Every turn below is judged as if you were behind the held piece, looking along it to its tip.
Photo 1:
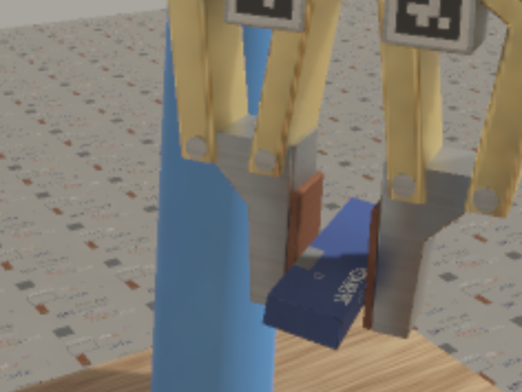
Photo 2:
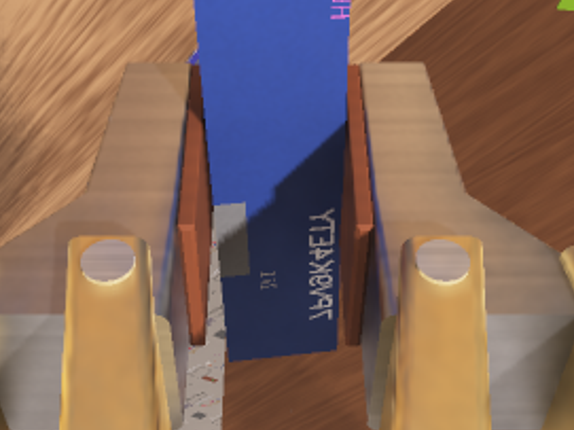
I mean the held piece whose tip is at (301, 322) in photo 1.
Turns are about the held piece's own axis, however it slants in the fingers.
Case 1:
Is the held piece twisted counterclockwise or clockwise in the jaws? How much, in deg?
6 degrees counterclockwise
